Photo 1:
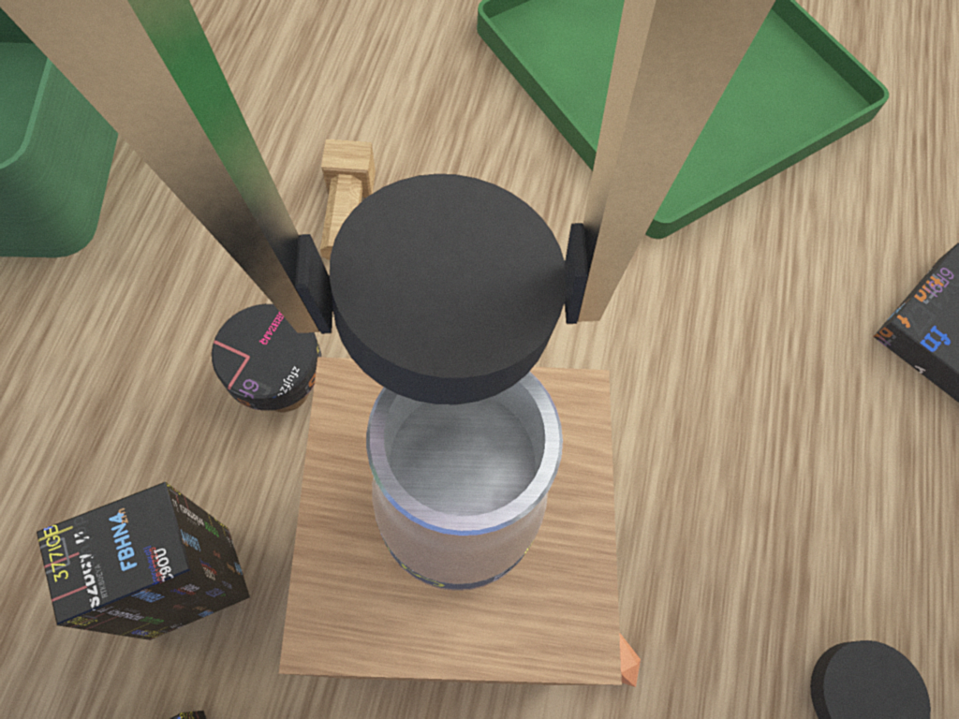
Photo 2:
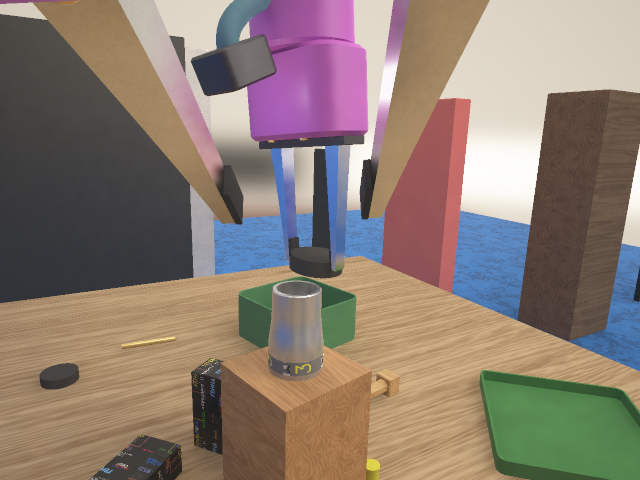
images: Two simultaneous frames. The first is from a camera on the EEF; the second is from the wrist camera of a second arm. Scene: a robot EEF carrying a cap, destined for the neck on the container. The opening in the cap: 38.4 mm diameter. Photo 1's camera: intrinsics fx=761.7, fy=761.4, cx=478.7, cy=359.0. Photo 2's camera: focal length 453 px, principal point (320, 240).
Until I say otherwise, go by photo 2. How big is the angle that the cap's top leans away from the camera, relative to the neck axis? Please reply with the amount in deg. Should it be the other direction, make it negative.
-2
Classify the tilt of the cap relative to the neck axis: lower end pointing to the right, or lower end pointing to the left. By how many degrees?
5 degrees left
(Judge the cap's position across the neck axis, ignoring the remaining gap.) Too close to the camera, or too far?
Too far.
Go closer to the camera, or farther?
Closer.
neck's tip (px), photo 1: (465, 435)
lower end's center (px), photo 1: (444, 303)
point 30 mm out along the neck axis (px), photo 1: (470, 375)
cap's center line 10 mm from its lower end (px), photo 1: (449, 275)
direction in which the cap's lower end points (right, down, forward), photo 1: [-0.12, 0.43, 0.90]
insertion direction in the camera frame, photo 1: [-0.04, 0.39, 0.92]
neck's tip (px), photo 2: (296, 288)
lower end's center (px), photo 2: (315, 269)
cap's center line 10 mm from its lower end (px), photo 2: (317, 256)
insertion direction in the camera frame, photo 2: [-0.03, 0.97, 0.23]
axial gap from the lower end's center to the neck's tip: 9.4 mm
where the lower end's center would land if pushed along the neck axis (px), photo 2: (315, 280)
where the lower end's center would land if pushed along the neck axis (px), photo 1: (444, 324)
